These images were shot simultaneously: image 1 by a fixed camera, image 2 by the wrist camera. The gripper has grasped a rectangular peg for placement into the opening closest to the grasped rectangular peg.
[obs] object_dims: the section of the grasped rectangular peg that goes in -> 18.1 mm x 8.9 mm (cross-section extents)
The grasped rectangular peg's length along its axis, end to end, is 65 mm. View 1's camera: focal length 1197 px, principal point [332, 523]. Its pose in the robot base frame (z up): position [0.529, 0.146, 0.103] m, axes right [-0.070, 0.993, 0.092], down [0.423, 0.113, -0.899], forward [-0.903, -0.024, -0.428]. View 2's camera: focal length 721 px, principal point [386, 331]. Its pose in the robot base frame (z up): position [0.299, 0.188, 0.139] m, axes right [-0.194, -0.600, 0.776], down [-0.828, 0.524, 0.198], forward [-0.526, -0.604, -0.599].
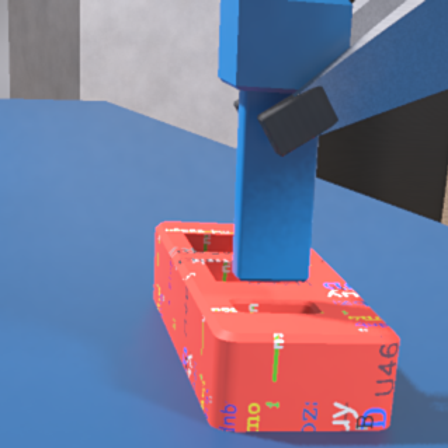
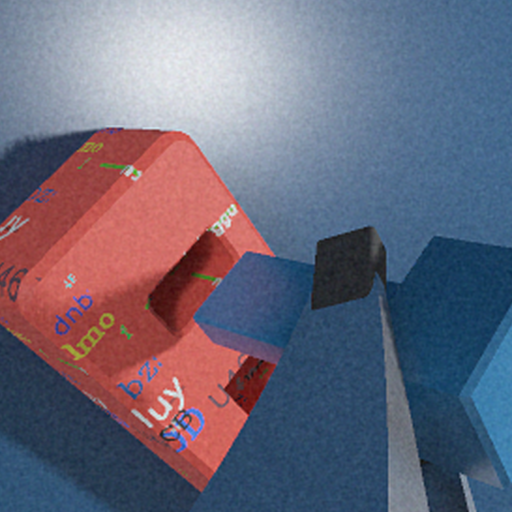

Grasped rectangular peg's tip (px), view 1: [270, 278]
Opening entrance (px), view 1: [275, 306]
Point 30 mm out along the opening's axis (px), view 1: [284, 182]
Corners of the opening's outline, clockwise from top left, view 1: [231, 299], [309, 301], [319, 313], [239, 311]
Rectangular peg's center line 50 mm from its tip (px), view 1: [281, 64]
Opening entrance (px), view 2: [196, 281]
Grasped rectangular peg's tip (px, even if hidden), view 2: [228, 296]
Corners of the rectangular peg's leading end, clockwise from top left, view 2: [244, 254], [260, 278], [212, 338], [193, 315]
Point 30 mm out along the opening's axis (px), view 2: [304, 308]
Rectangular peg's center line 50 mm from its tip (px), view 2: [442, 354]
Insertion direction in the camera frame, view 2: [-0.78, -0.20, 0.60]
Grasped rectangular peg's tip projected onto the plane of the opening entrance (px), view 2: [209, 291]
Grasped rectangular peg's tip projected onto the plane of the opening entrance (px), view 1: [268, 301]
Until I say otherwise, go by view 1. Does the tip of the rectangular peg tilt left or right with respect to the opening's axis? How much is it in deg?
Right, 1°
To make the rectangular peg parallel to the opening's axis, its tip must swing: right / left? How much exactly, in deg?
Left, 1°
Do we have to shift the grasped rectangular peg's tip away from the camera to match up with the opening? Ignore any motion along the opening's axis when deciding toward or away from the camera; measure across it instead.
No
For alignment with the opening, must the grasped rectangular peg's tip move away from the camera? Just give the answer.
No
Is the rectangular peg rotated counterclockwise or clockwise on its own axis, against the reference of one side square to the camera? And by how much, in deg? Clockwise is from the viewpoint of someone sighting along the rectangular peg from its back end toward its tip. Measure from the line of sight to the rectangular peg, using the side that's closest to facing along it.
Counterclockwise, 12°
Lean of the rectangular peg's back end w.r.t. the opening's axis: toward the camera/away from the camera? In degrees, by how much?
Away, 2°
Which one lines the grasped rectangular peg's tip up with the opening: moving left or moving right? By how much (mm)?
Right, 1.7 mm
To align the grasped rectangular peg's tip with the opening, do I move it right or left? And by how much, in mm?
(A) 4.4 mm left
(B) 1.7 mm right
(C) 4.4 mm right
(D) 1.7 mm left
B
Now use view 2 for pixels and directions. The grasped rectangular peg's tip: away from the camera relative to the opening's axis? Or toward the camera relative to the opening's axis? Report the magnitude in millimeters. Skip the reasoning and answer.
Away, 3.8 mm
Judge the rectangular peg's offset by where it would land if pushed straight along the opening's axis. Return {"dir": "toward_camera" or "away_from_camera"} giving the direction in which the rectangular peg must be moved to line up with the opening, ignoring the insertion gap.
{"dir": "toward_camera"}
